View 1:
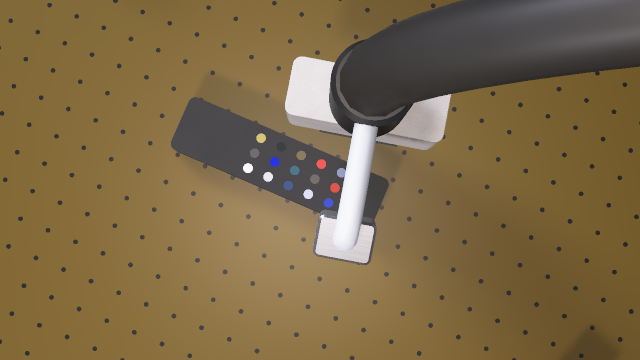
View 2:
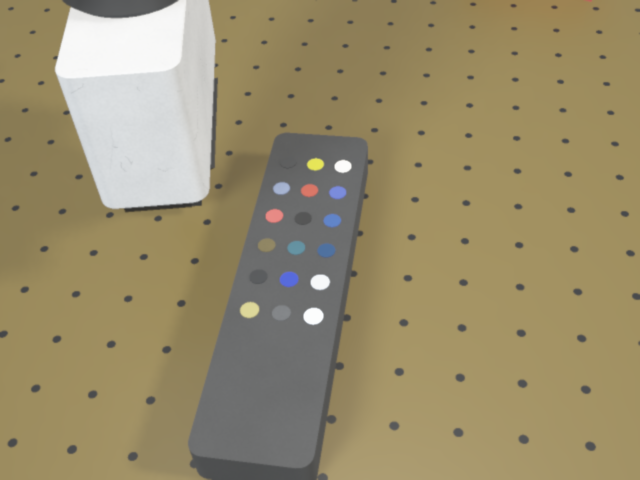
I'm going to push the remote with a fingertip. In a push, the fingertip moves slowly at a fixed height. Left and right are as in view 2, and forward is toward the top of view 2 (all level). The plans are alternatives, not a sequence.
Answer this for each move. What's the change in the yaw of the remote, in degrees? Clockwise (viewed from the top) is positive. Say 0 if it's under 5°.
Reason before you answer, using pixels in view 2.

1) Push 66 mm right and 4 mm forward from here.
Center of mass: [292, 285]
Path: [186, 202] to [338, 190]
Looking along the push, its line passes 52 mm left of the center of mass.
Pushing on the left turns it clockwise.
Answer: 25

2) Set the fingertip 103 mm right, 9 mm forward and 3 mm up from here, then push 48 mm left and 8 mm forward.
Center of mass: [292, 285]
Path: [421, 173] to [311, 165]
Looking along the push, its line passes 66 mm right of the center of mass.
Pushing on the right turns it counterclockwise.
Answer: -18

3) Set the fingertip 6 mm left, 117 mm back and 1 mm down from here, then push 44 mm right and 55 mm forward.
Center of mass: [292, 285]
Path: [133, 451] to [268, 316]
Looking along the push, its line passes 1 mm right of the center of mass.
The fingertip meets that side 60° from head-on, so it slides along it, and the force ends up right of the center of mass.
That turns it counterclockwise.
Answer: -13

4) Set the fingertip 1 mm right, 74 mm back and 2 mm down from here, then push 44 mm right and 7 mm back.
Center of mass: [292, 285]
Path: [167, 345] to [282, 357]
Looking along the push, its line passes 32 mm right of the center of mass.
Pushing on the right turns it counterclockwise.
Answer: -20

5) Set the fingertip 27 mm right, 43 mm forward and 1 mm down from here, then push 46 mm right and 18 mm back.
Center of mass: [292, 285]
Path: [254, 136] to [352, 159]
Looking along the push, its line passes 78 mm left of the center of mass.
Pushing on the left turns it clockwise.
Answer: 18

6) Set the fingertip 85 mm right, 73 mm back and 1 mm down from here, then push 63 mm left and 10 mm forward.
Center of mass: [292, 285]
Path: [390, 336] to [224, 319]
Looking along the push, its line passes 18 mm left of the center of mass.
Pushing on the left turns it clockwise.
Answer: 35
